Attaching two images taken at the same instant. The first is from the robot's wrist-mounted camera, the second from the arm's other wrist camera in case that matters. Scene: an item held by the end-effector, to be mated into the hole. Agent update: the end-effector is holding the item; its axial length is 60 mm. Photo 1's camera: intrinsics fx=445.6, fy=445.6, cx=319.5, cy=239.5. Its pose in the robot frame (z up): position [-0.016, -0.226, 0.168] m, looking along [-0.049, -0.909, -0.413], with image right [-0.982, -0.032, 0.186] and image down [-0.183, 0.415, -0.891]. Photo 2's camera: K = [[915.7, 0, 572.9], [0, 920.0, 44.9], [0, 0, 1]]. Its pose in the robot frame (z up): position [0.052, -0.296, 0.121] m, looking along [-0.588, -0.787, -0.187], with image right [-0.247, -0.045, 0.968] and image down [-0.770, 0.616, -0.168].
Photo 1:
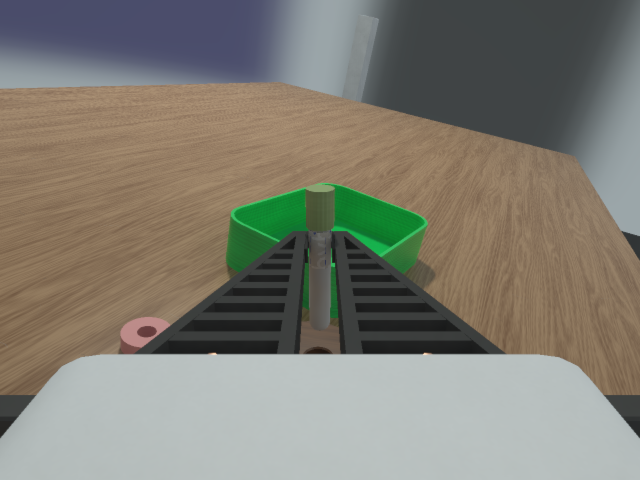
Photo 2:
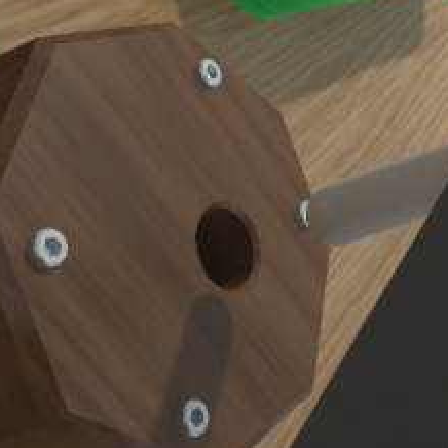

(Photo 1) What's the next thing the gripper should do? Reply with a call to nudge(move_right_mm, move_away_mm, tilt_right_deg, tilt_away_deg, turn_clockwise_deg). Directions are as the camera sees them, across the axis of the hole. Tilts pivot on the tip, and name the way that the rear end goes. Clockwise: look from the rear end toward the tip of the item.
nudge(-0.7, 0.0, 0, 0, 0)

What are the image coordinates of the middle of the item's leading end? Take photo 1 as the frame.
(319, 328)

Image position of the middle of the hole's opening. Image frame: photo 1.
(317, 355)

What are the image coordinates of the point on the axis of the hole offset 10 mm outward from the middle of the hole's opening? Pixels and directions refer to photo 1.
(317, 336)

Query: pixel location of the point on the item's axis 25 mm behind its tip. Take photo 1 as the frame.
(319, 274)

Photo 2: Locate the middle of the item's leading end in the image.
(312, 222)

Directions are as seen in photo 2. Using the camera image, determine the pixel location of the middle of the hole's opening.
(229, 246)

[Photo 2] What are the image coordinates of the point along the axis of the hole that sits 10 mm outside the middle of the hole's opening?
(288, 226)

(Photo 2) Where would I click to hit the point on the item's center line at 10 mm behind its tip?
(375, 201)

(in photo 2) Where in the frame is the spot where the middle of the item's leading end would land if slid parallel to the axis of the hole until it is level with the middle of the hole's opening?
(232, 249)

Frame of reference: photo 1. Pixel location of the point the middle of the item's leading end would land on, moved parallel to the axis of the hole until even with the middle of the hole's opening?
(319, 355)
